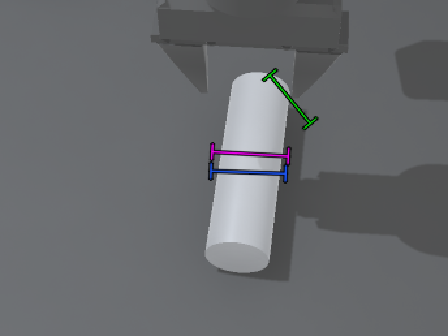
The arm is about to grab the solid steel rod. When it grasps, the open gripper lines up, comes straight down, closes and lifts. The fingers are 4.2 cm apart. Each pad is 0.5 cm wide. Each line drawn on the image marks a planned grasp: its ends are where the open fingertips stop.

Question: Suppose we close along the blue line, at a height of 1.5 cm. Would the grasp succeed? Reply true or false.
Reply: true
